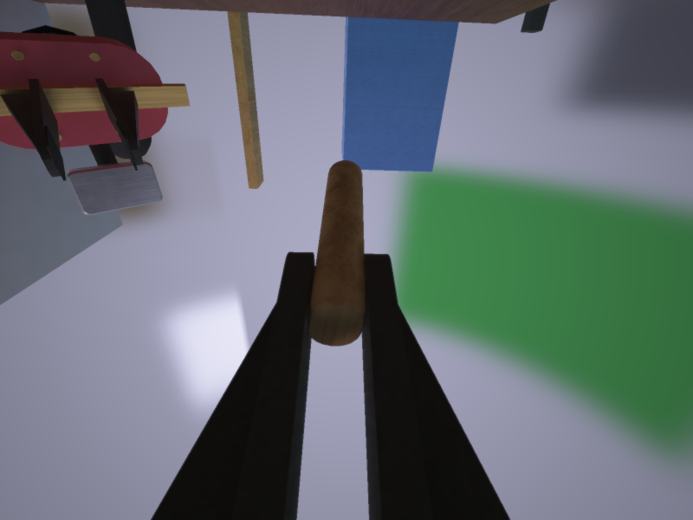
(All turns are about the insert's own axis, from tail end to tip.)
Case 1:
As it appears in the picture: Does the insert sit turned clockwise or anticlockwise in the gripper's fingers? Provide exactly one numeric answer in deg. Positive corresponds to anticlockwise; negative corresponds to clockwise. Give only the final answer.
-8
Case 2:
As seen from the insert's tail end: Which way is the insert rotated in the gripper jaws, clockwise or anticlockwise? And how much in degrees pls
8 degrees clockwise
